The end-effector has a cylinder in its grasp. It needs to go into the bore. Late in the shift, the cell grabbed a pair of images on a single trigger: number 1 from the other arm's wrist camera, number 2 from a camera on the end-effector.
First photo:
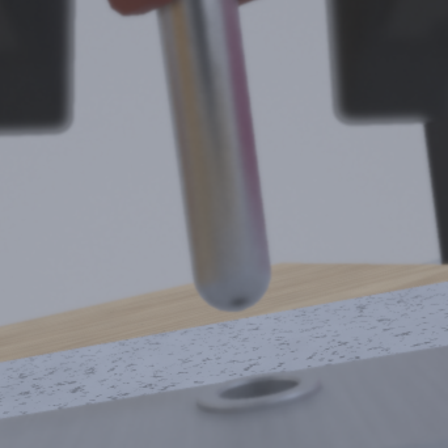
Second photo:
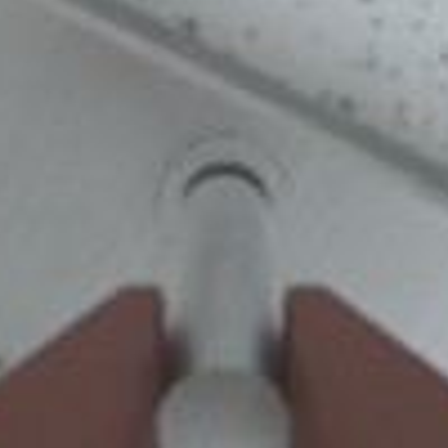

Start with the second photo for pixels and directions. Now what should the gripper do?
Tilt the cylinder's rear end 2.2° towards the camera, pivoting on its tip. Move the cylinder 2.9 mm away from the camera. Then slide it straight in.
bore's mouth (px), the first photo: (258, 387)
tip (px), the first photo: (236, 310)
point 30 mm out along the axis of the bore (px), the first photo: (223, 178)
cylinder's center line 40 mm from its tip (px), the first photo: (199, 24)
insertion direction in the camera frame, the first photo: [0.17, 0.97, 0.16]
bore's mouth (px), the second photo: (224, 205)
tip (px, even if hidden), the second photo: (223, 207)
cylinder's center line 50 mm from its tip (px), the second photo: (223, 379)
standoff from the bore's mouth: 11.1 mm
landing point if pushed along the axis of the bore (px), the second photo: (225, 184)
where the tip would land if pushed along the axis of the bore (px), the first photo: (248, 384)

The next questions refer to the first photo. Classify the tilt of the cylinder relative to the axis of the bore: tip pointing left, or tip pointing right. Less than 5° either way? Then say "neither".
neither

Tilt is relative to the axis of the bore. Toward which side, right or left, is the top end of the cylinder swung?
right

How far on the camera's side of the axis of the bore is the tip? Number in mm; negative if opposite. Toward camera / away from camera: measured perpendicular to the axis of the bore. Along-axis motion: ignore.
-2.6

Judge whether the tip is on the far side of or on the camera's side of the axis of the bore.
far side
